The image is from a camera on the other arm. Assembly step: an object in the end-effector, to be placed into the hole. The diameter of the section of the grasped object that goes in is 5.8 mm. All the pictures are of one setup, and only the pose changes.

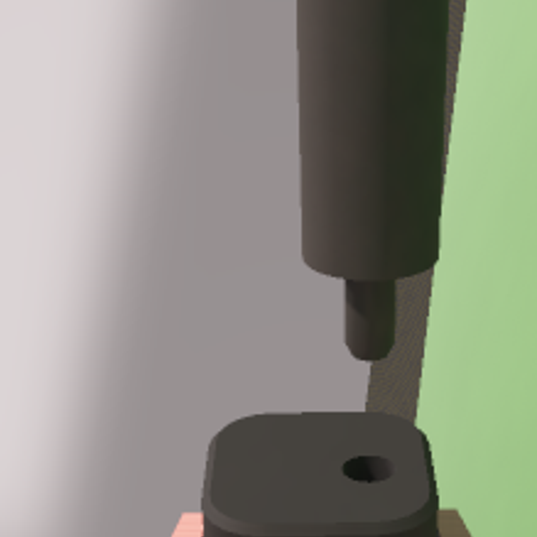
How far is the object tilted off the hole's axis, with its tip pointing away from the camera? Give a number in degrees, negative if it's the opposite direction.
0
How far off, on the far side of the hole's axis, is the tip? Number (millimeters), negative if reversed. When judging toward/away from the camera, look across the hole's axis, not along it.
0.0
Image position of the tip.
[369, 353]
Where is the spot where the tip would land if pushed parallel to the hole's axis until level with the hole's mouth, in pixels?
[368, 468]
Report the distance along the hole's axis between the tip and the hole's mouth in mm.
15.3 mm

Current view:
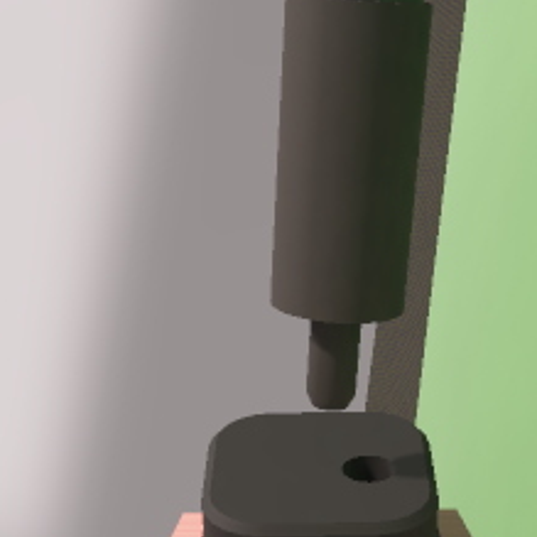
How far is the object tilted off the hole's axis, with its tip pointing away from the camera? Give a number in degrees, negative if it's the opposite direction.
-8
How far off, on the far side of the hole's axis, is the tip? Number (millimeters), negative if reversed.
-1.9
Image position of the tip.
[330, 404]
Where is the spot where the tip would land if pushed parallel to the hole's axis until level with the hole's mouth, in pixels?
[330, 476]
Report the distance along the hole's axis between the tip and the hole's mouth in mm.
9.7 mm

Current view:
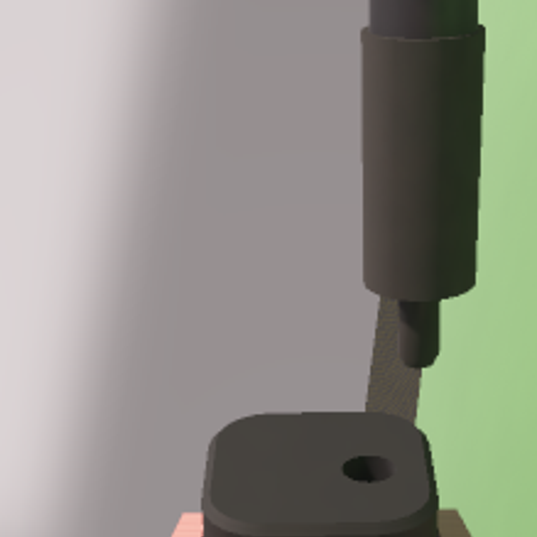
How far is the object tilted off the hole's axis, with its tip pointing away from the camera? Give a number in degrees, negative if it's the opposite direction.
-2
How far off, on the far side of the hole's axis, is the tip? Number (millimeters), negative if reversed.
+27.4
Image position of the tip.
[418, 362]
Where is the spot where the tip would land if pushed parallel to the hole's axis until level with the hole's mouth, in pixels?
[418, 371]
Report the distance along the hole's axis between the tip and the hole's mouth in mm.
1.4 mm

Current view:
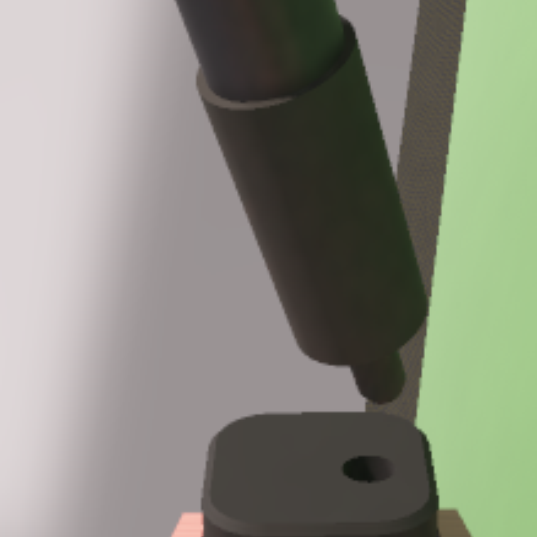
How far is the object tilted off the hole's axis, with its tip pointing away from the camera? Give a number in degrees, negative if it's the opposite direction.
+19
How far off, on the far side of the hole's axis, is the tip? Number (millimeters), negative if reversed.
-1.1
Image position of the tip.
[384, 390]
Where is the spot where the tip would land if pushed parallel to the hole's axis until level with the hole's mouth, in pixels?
[383, 473]
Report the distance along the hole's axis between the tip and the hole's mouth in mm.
11.1 mm

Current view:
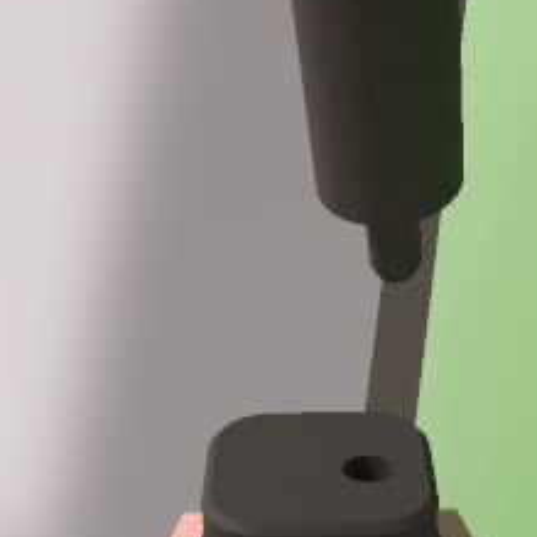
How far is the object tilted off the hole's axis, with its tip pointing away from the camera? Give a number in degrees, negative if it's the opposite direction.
+19
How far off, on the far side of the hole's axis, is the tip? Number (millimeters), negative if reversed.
-2.0
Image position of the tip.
[396, 270]
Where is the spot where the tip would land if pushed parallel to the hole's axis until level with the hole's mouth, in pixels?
[392, 477]
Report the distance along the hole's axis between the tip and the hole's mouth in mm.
26.1 mm

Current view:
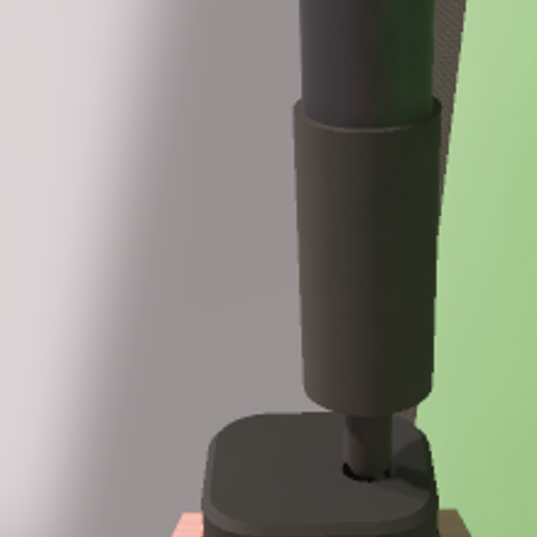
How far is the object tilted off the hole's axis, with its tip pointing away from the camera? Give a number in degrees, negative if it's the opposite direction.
+4
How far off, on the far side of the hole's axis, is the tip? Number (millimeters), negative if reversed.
-0.1
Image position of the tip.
[368, 467]
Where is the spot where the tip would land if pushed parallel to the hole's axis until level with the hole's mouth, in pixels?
[368, 469]
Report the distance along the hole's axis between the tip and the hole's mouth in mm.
0.3 mm

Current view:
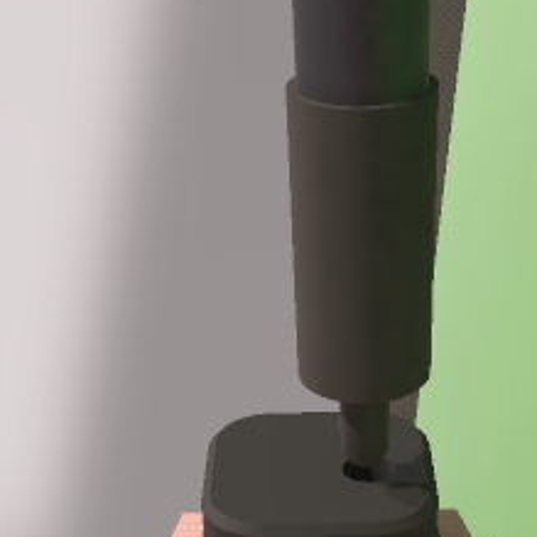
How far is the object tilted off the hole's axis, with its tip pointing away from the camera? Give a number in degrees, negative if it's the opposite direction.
+3
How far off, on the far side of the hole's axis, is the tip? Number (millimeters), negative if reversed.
-2.5
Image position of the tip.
[365, 457]
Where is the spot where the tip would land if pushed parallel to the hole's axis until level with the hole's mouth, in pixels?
[364, 478]
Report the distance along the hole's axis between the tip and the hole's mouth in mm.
3.0 mm

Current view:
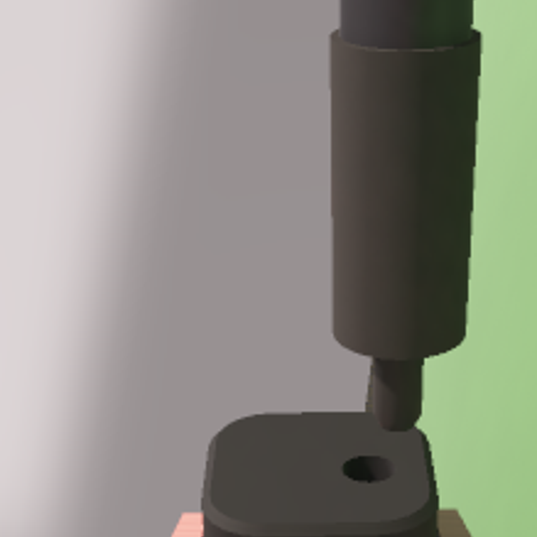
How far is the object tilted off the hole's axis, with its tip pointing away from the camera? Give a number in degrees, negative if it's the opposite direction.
0
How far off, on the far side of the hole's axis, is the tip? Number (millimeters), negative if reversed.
-0.7
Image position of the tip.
[397, 423]
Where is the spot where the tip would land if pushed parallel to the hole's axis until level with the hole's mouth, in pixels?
[396, 471]
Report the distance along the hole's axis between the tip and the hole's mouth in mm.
6.6 mm
